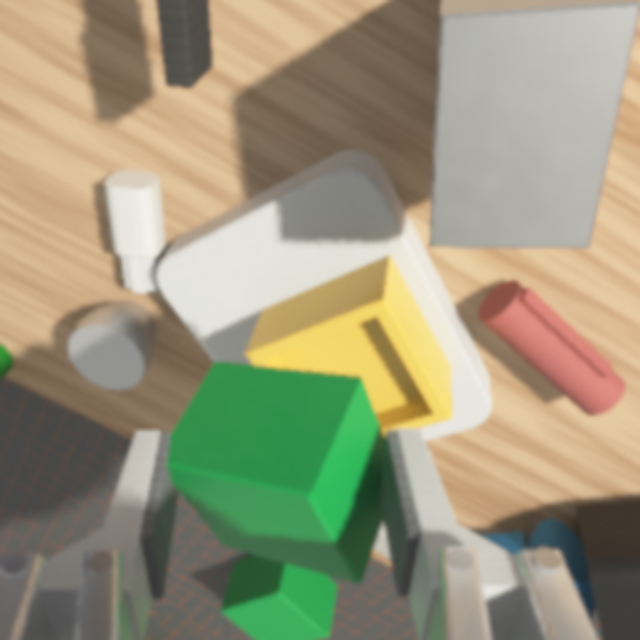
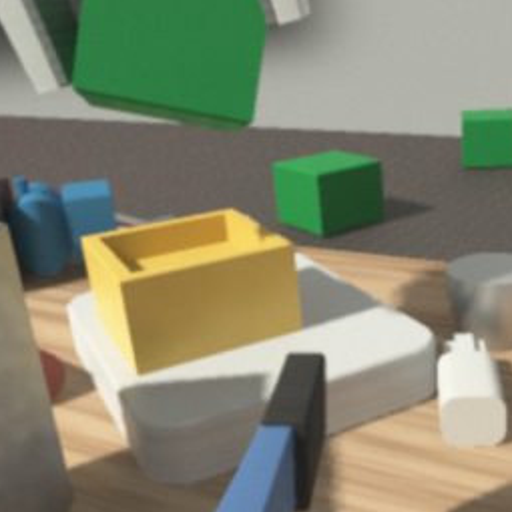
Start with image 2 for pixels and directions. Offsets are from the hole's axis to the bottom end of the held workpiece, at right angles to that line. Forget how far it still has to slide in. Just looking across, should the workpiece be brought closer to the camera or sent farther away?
farther away

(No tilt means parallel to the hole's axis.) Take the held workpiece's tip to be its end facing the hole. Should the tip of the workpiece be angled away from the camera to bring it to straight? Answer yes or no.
yes

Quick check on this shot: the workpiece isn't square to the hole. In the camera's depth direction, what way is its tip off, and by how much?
Toward the camera, 11°

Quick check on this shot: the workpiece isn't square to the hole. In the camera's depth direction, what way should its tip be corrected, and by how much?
Away from the camera, 11°

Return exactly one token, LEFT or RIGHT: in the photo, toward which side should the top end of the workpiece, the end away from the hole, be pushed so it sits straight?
LEFT

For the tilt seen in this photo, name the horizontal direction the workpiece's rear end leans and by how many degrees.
Right, 16°
